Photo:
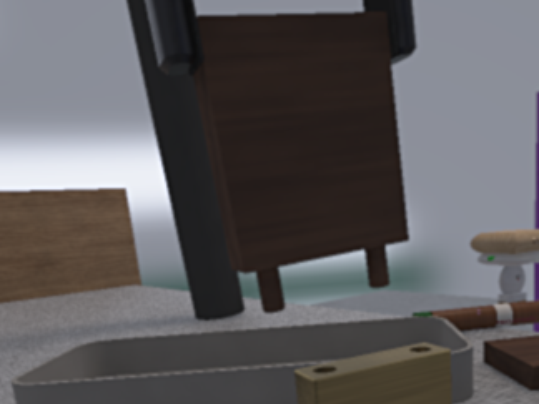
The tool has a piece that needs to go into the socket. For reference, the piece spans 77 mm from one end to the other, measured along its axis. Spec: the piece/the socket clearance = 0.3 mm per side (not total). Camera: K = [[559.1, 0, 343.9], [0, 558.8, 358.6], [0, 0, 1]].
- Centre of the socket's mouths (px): (374, 359)
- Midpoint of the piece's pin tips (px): (329, 298)
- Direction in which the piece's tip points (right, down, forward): [0.14, 0.94, 0.31]
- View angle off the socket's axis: 75°
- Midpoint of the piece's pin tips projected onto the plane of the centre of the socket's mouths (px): (334, 362)
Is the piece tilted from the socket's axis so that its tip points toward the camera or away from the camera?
Away
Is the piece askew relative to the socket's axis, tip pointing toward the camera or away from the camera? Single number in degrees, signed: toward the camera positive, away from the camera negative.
-3
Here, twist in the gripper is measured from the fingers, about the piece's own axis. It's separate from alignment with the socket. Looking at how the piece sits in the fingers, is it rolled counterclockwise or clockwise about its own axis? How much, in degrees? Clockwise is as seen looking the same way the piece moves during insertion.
0°
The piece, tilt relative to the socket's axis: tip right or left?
Right
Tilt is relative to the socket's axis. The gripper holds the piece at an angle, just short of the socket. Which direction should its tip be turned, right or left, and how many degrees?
Left, 4 degrees
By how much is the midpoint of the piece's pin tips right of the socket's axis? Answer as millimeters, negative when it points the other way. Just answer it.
-13
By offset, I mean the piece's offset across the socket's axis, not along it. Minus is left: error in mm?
-13 mm
